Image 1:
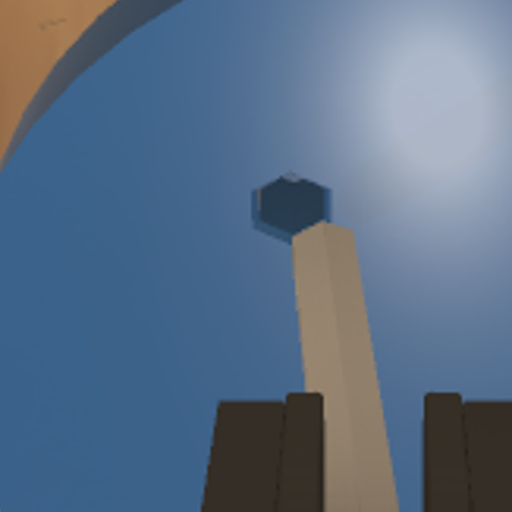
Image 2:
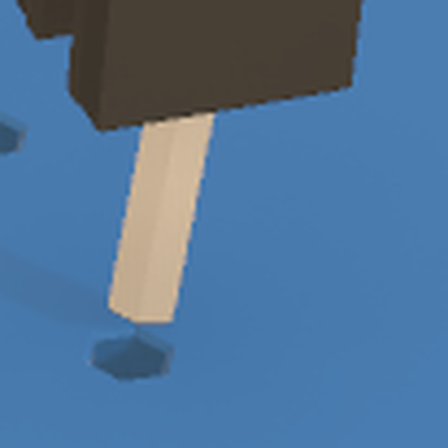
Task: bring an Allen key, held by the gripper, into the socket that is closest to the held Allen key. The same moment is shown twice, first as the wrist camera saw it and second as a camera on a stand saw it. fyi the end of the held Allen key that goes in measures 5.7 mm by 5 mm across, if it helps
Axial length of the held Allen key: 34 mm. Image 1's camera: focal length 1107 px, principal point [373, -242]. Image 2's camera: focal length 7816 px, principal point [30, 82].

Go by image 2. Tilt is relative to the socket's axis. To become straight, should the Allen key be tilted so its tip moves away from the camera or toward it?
It should be tilted so its tip moves away from the camera.
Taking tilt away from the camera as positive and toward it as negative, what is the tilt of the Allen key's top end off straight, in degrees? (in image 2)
+9°
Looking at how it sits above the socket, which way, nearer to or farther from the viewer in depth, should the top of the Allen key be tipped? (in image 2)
Toward the viewer
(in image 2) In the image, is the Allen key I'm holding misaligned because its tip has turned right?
No
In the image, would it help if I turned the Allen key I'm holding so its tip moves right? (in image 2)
Yes
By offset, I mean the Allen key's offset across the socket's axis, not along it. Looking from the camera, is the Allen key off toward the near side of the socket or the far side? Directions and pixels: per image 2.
Far side
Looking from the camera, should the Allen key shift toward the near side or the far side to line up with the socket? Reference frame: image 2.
Near side
